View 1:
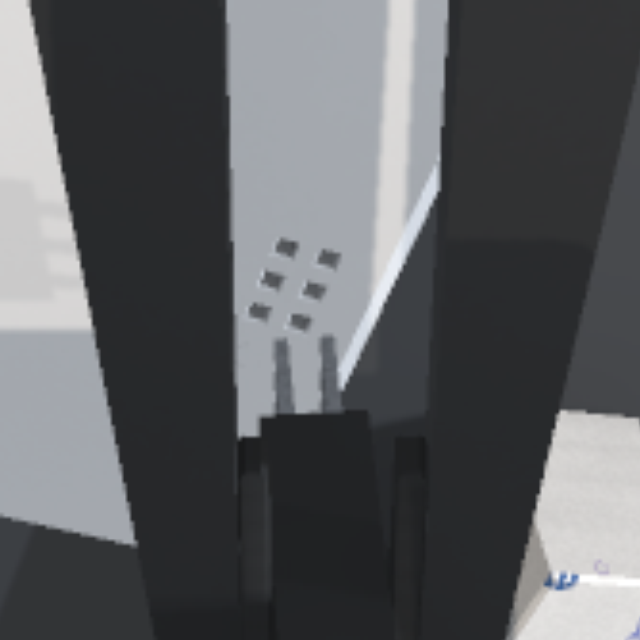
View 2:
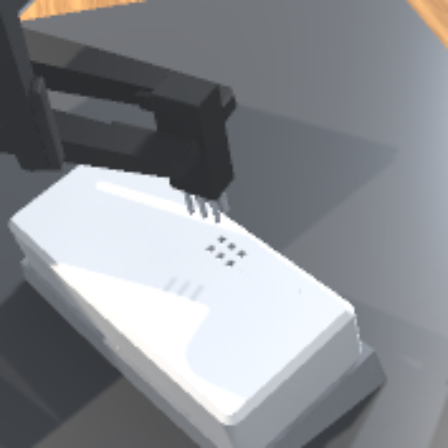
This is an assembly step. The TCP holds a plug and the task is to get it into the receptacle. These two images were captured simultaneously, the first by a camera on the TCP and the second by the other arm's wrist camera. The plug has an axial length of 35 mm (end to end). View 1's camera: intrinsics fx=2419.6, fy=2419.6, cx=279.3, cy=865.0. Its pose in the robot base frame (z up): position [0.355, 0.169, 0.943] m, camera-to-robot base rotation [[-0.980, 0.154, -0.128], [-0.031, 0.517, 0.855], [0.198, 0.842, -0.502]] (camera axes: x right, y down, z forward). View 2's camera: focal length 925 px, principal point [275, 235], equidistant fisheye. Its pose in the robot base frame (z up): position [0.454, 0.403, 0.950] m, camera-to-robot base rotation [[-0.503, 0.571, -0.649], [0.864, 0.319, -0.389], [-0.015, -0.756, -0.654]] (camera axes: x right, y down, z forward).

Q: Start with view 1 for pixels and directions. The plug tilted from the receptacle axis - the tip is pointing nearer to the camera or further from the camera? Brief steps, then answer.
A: If it were straight, the plug would be seen about 44° from end-on
It's seen about 47° from end-on
Its rear end leans 47 - 44 = 3° further from the camera, so its tip points nearer to the camera
So: Nearer

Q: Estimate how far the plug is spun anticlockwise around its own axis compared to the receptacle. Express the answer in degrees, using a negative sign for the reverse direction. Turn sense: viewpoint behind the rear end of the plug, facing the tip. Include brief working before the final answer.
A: Across its tip, its midline runs from [274, 376] to [333, 373]
Matched to the receptacle, that would run from [275, 369] to [331, 379]
So it's rolled about 19° anticlockwise
So: 19

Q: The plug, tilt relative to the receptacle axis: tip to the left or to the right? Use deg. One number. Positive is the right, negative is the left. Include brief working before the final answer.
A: Tip at [303, 374]
20 mm back along its center line: [324, 580]
If it were straight, that would be at [303, 571]
The difference has a component of 20.7 px to the right
At about 13.9 px/mm, that's 20.7 / 13.9 = 1.5 mm
Its rear end leans asin(1.5 / 20) = 4° that way, so its tip points to the left
So: -4

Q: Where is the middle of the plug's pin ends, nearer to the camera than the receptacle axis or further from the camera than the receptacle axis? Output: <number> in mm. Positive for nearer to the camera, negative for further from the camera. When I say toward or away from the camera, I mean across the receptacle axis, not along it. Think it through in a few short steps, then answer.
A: View 1: tip at [303, 374], receptacle at [291, 287]
View 2: tip at [208, 212], receptacle at [225, 251]
Let g be the gap along the axis, d the offset away from view 1's camera, and s the offset to the right in view 1
s ≈ 0.9 mm
In view 1 it looks 6.5 mm out along the axis: 0.67 g + 0.75 d = 6.5
In view 2 it looks 9.5 mm out along the axis: 0.66 g - 0.52 d + 0.54 s = 9.5
Solving: g = 12.0 mm, d = -2.1 mm
So: 2.1
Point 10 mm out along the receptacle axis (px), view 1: [291, 375]
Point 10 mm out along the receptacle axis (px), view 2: [216, 223]
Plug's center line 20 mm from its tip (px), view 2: [195, 145]
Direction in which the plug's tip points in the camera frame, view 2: [0.09, 0.68, 0.73]
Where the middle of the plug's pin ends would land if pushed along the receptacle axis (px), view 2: [220, 246]
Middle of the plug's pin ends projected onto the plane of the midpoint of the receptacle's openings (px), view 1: [303, 267]

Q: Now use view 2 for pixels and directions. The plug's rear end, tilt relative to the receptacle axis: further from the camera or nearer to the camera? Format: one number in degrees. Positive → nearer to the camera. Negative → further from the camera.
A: -1
